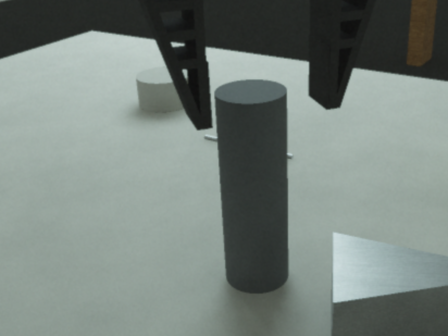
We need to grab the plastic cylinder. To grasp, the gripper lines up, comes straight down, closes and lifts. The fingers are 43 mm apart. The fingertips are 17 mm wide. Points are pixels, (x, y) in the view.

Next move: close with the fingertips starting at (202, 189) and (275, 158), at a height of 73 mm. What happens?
A finger hits the plastic cylinder on the way in.
